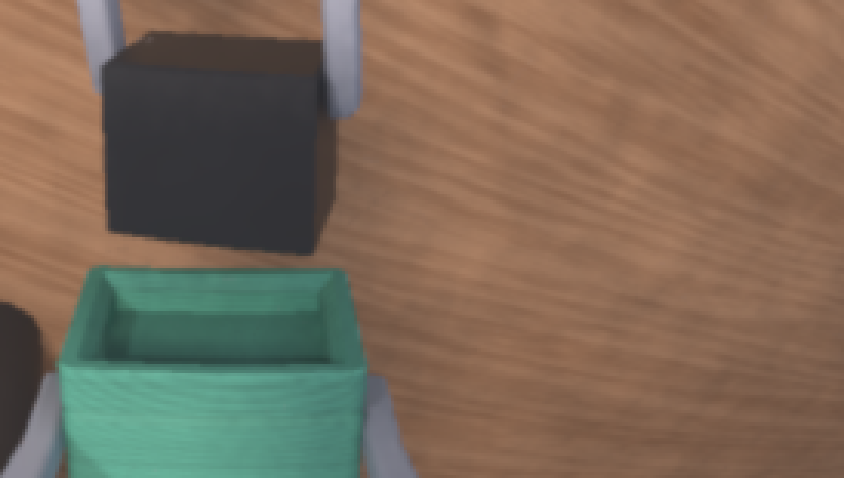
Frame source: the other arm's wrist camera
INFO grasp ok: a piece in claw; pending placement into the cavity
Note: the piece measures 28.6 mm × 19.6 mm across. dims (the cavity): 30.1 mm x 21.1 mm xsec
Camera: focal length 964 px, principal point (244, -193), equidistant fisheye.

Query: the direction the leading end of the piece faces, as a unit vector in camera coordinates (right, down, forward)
[0.00, 1.00, 0.01]
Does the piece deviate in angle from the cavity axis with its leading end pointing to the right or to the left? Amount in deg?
0°
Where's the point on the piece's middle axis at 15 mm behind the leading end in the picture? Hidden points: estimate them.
(225, 121)
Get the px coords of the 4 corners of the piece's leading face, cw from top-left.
(154, 185), (331, 202), (310, 256), (112, 233)
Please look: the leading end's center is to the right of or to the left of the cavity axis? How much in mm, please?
2 mm right
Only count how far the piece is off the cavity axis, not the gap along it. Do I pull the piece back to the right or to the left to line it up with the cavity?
left
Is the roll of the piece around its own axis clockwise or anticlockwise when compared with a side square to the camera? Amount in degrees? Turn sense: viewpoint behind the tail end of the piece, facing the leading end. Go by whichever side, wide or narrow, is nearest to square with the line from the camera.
15° clockwise
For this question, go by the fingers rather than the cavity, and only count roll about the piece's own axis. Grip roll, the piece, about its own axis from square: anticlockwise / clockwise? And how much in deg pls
0°
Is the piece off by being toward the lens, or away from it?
Away from the lens, 10 mm.
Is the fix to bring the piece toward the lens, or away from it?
Toward the lens, 10 mm.
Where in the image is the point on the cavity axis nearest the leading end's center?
(213, 248)
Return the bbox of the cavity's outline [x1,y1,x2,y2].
[93, 278, 331, 355]
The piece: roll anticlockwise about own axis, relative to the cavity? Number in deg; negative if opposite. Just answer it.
-13
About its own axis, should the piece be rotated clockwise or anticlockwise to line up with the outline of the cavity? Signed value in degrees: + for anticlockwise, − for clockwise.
13
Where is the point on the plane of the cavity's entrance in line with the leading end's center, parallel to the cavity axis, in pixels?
(226, 284)
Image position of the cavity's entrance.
(214, 316)
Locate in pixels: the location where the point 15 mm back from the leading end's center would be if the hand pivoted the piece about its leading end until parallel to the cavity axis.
(225, 121)
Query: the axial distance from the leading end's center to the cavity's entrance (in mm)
11
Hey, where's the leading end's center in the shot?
(225, 219)
